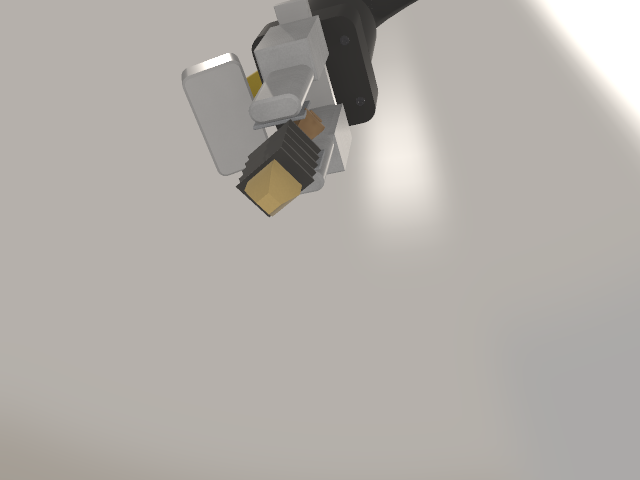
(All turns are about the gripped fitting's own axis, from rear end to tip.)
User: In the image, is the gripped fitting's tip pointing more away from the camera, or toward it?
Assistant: toward
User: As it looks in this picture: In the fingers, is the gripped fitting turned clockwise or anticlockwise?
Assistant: anticlockwise
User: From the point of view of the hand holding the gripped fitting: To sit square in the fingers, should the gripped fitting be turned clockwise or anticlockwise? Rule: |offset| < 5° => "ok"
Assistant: anticlockwise
